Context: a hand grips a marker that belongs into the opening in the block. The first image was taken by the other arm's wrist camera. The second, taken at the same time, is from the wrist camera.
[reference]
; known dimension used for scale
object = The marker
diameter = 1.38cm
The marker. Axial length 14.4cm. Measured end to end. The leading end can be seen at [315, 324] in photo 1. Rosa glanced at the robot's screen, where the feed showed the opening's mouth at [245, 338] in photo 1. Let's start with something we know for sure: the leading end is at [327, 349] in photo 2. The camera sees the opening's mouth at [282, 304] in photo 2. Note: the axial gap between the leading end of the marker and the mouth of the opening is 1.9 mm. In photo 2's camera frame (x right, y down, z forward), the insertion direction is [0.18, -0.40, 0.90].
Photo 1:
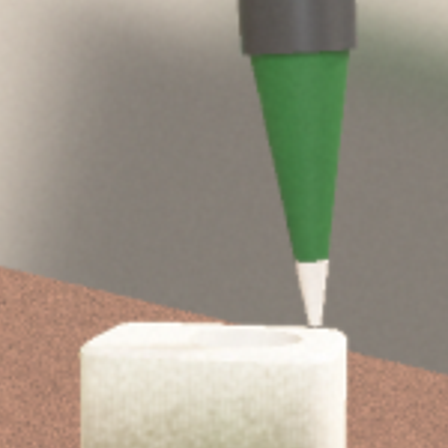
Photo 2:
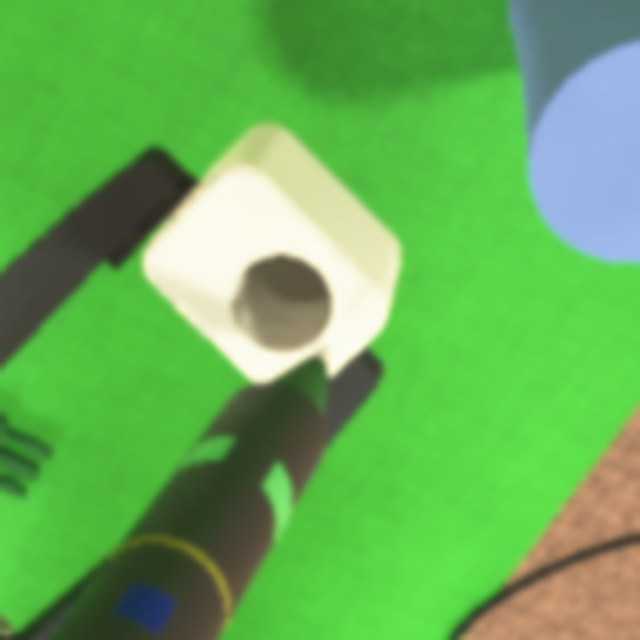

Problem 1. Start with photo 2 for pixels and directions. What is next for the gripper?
Tilt the marker's rear end 5° right and 3° to the near side, pivoting on its leading end. Shift the marker 8.1 mm left and 3.2 mm to the near side. Then push it straight in.

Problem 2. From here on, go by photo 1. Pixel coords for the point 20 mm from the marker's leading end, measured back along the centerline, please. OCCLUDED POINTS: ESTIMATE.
[306, 163]

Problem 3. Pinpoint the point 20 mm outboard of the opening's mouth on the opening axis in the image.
[246, 177]

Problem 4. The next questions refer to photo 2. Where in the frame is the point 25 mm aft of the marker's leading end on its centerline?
[287, 411]

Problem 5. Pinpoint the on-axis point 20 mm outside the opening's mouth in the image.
[263, 346]

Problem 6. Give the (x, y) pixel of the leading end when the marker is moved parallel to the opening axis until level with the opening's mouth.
[328, 345]

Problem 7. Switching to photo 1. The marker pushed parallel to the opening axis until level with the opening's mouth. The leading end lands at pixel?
[314, 340]
